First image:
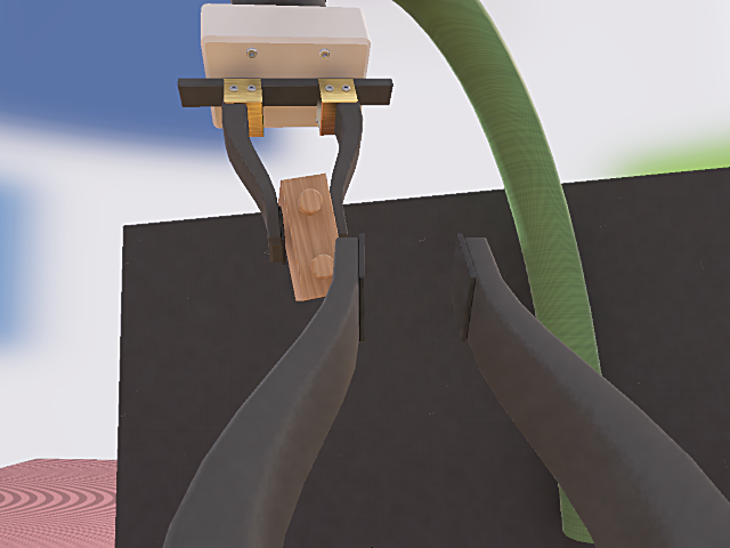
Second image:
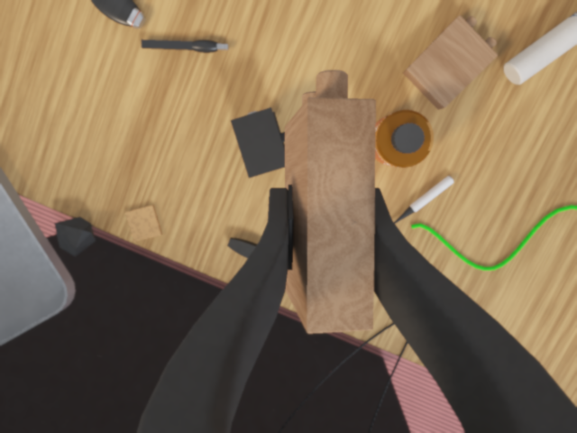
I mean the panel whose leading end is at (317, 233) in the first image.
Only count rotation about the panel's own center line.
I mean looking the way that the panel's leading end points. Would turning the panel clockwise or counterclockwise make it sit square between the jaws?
counterclockwise
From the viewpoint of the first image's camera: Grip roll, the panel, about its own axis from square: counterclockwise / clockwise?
counterclockwise
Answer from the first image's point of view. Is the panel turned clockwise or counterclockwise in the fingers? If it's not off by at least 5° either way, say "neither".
counterclockwise
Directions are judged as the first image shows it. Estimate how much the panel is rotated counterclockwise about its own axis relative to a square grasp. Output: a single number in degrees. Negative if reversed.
7
